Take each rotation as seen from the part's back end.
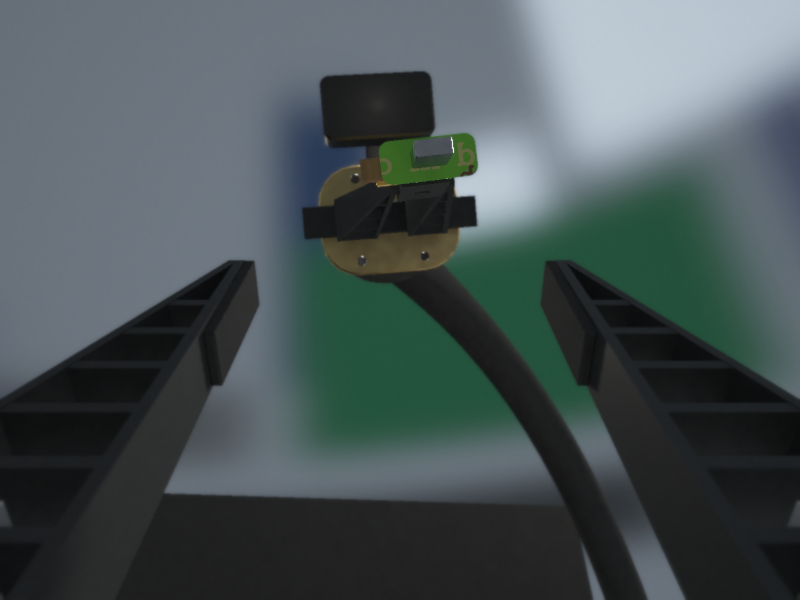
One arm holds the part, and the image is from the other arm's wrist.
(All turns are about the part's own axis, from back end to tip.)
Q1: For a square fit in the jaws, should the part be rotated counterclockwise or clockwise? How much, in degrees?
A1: counterclockwise, 2°
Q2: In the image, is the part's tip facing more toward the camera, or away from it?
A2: toward
